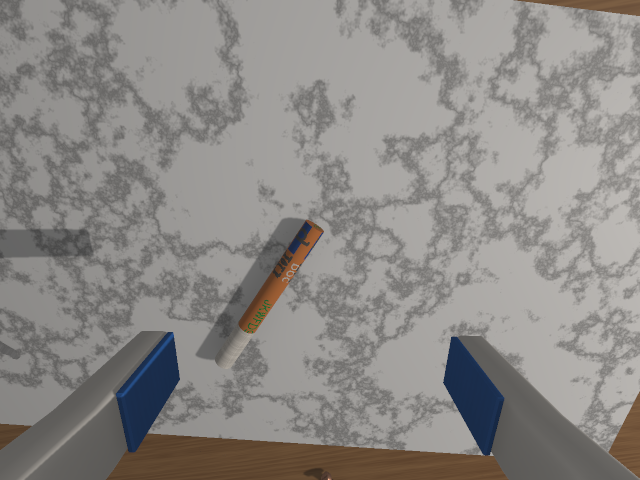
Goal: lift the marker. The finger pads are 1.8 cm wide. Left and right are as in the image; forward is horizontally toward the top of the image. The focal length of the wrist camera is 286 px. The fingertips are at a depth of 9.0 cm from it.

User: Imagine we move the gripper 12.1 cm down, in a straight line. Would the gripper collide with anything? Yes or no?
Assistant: No

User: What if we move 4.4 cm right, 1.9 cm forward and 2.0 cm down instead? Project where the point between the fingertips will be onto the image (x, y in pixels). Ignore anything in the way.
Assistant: [434, 276]

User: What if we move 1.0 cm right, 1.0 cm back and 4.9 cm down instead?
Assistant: [335, 308]

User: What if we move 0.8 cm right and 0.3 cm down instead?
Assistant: [338, 350]

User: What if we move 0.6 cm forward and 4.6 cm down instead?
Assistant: [314, 279]

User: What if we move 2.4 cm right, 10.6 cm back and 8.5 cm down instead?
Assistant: [349, 401]

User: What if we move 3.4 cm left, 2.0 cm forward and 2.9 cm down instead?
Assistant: [227, 264]

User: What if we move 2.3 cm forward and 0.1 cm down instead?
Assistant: [312, 289]

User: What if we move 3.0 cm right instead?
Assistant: [406, 357]
